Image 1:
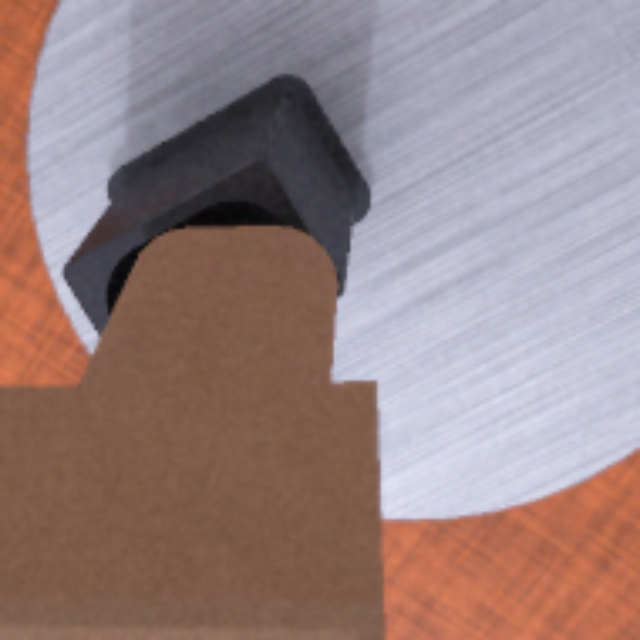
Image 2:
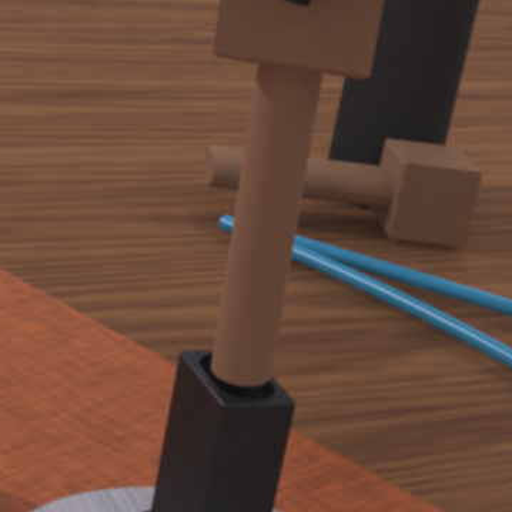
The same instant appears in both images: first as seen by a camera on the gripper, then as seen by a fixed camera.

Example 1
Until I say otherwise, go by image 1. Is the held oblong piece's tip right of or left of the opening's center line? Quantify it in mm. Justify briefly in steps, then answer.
Tip at (233, 284), opening at (201, 281)
Gap along the axis ≈ 4.4 mm
Pushed straight in, it lands at (237, 274)
Its miss has a component of 31.2 px right
Scale that way ≈ 9.47 px/mm
Offset = 31.2 / 9.47 = 3.3 mm
So: right, 3.3 mm
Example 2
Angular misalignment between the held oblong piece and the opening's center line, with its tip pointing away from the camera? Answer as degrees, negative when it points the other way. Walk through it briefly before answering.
Tip at (233, 284)
50 mm back along its center line: (182, 477)
If it were straight, that would be at (172, 458)
The difference has a component of 14.2 px away from the camera
At about 12.29 px/mm, that's 14.2 / 12.29 = 1.2 mm
Its tail end leans asin(1.2 / 50) = 1° that way, so its tip points towards the camera
So: -1
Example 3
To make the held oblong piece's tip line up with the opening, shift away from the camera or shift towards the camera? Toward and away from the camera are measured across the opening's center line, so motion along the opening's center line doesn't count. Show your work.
Image 1: tip at (233, 284), opening at (201, 281)
Image 2: tip at (242, 365), opening at (236, 375)
Let g be the gap along the axis, d the offset away from image 1's camera, and s the offset to the right in image 1
s ≈ 3.3 mm
In image 1 it looks -0.9 mm out along the axis: 0.28 g + 0.96 d - 0.03 s = -0.9
In image 2 it looks 2.4 mm out along the axis: 0.91 g + 0.16 d - 0.38 s = 2.4
Solving: g = 4.4 mm, d = -2.1 mm
So: away
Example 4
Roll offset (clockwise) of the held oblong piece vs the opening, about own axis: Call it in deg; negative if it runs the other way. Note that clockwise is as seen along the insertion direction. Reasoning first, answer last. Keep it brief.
Across its tip, its midline runs from (138, 287) to (330, 282)
Matched to the opening, that would run from (152, 329) to (317, 239)
So it's rolled about 28° clockwise
So: 28
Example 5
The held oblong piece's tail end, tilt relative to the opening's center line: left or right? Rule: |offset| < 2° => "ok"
ok
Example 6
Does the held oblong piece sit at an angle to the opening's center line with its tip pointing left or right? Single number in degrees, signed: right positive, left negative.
-1
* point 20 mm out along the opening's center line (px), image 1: (178, 335)
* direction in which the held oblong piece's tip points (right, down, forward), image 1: [0.16, -0.25, 0.96]
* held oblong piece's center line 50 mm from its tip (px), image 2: (278, 143)
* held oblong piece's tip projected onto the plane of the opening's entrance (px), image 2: (238, 383)
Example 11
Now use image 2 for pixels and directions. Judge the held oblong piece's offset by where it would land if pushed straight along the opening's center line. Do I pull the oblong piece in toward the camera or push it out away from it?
Push it out away from the camera, 3.9 mm.
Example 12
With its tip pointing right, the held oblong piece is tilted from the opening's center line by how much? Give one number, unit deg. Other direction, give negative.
2
